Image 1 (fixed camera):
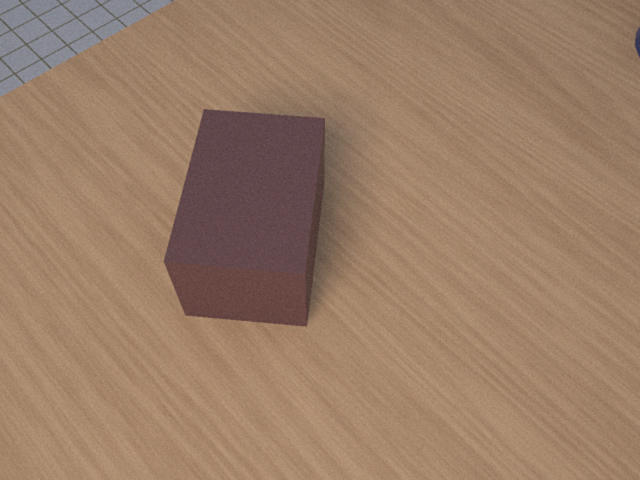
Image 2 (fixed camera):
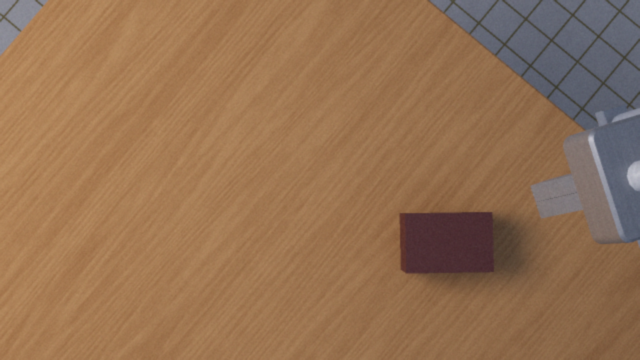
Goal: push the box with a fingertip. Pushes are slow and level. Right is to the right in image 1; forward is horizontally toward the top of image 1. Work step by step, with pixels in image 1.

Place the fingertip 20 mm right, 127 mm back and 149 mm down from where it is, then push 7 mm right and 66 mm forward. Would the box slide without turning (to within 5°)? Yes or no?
Center of mass: (254, 216)
Path: (222, 426) to (251, 264)
Looking along the push, its line passes 1 mm left of the center of mass.
That leaves almost no lever to turn it.
Answer: Yes
